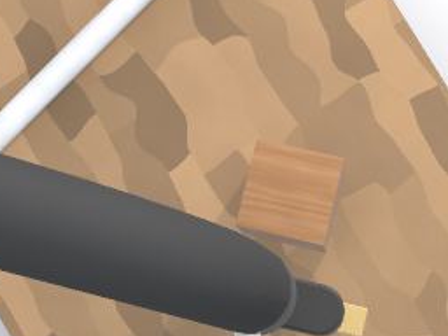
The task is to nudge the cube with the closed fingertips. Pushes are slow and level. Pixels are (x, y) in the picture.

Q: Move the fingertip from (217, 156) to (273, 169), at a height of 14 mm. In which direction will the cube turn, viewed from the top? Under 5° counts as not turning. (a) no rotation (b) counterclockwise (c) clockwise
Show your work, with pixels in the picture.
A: In the picture, it goes mostly right.
The center of mass is at (292, 197).
The push's line passes above the center of mass.
Pushing right, above the center of mass, turns it clockwise.
Answer: c
